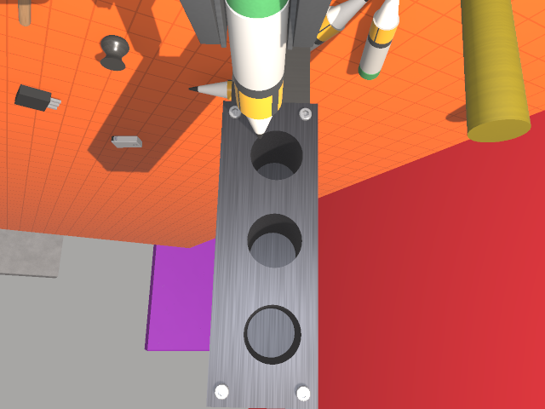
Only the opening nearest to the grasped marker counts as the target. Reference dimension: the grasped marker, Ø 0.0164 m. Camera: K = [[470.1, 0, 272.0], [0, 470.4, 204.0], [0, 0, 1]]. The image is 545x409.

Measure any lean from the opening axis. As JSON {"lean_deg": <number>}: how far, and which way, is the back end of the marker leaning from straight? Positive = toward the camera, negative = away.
{"lean_deg": -2}
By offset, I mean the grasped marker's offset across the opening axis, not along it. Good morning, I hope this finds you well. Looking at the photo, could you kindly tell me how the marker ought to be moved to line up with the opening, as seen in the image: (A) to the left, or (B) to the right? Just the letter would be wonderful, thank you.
B
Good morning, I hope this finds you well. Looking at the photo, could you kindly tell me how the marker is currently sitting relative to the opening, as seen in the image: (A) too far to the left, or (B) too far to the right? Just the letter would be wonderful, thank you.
A
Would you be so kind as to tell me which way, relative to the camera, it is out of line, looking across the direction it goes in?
Away from the camera
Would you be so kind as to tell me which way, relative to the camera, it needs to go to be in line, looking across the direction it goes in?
Toward the camera
